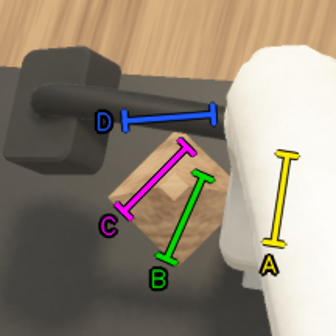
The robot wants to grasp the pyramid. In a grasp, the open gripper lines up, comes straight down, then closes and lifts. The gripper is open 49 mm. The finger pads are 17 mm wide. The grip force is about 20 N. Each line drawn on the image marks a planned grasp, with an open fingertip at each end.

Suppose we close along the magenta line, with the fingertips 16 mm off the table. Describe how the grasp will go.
It slips out of the fingers as they lift.
